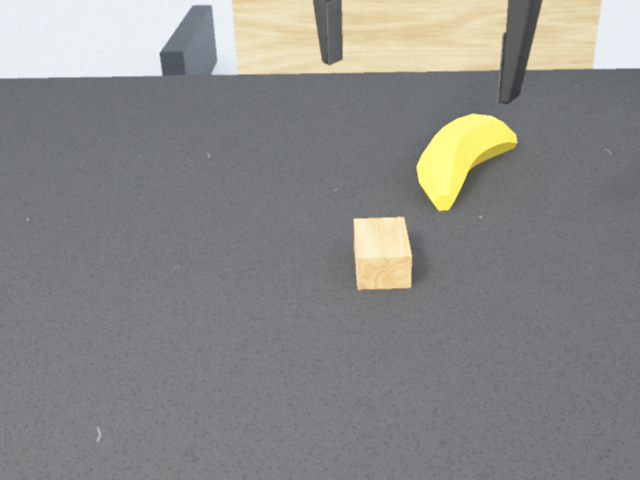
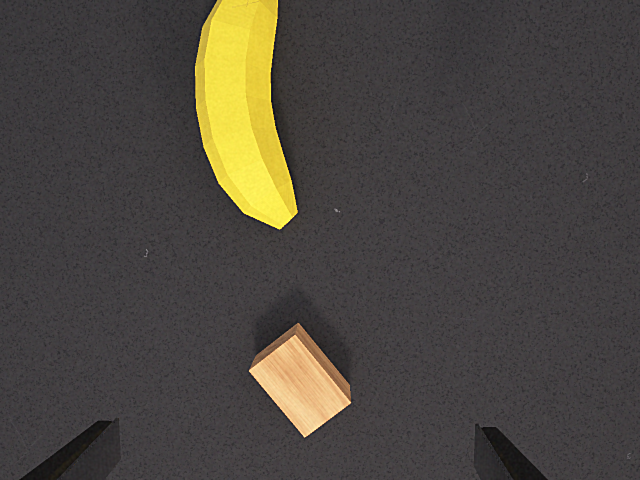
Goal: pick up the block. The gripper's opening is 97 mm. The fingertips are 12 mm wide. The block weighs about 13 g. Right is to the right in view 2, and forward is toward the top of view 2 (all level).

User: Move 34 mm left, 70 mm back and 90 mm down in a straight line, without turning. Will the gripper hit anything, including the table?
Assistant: No
